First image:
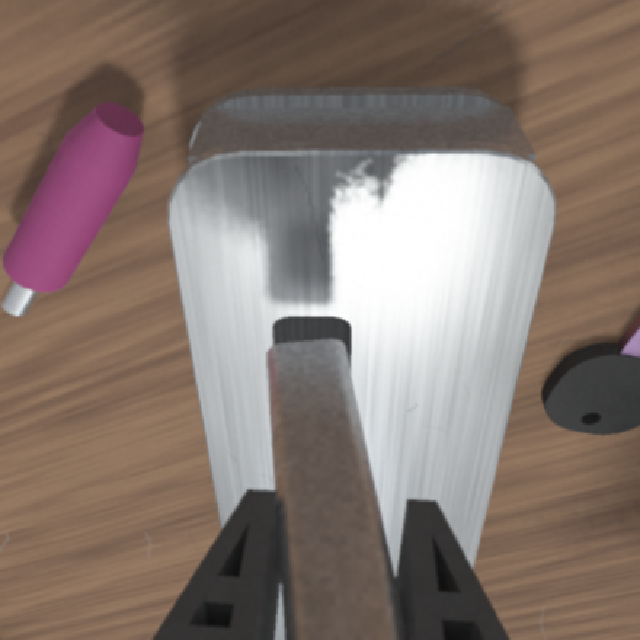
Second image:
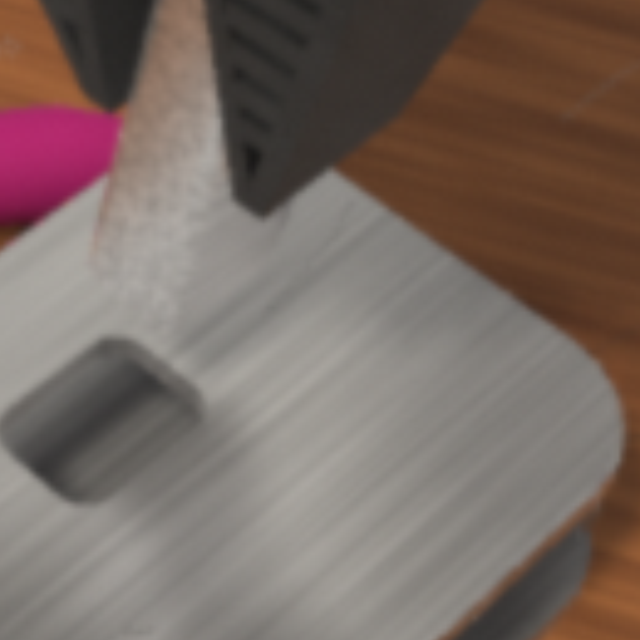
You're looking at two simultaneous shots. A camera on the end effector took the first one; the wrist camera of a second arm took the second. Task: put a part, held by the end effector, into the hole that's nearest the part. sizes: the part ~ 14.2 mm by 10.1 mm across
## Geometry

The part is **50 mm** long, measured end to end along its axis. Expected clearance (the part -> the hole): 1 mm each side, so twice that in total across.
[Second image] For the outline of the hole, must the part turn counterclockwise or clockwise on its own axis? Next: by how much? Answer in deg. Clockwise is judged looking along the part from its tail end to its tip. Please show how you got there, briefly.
Across its tip, its midline runs from (137, 217) to (225, 297)
Matched to the hole, that would run from (137, 217) to (226, 296)
So it's rolled about 1° clockwise
So: Counterclockwise, 1°
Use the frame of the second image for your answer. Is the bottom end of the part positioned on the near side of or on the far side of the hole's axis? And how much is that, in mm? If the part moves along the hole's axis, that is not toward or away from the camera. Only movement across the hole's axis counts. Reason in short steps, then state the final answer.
The second image: tip at (181, 256), hole at (101, 418)
The first image: tip at (306, 381), hole at (312, 354)
Let g be the gap along the axis, d the offset away from the second image's camera, and s the offset to the right in the second image
s ≈ 5.4 mm
In the second image it looks 13.4 mm out along the axis: 0.61 g + 0.79 d - 0.02 s = 13.4
In the first image it looks 3.5 mm out along the axis: 0.73 g - 0.51 d - 0.45 s = 3.5
Solving: g = 13.0 mm, d = 7.0 mm
So: Far side, 7.0 mm
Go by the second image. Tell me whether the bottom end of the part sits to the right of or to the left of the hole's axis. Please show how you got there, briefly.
Tip at (181, 256), hole at (101, 418)
Gap along the axis ≈ 13.0 mm
Pushed straight in, it lands at (171, 357)
Its miss has a component of 64.3 px right
Scale that way ≈ 11.99 px/mm
Offset = 64.3 / 11.99 = 5.4 mm
So: Right
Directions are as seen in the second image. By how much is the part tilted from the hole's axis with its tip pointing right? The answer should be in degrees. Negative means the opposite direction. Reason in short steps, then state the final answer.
Tip at (181, 256)
10 mm back along its center line: (204, 181)
If it were straight, that would be at (189, 173)
The difference has a component of 15.3 px right
At about 12.79 px/mm, that's 15.3 / 12.79 = 1.2 mm
Its tail end leans asin(1.2 / 10) = 7° that way, so its tip points left
So: -7
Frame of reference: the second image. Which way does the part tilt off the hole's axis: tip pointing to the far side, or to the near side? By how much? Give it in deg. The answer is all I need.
Far side, 3°
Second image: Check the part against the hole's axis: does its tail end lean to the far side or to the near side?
Near side
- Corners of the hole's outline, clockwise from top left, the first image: (270, 315), (352, 315), (350, 389), (276, 389)
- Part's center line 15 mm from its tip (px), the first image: (320, 485)
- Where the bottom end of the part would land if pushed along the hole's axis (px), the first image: (308, 311)
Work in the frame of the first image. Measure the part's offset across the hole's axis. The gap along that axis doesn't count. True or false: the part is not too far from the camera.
True
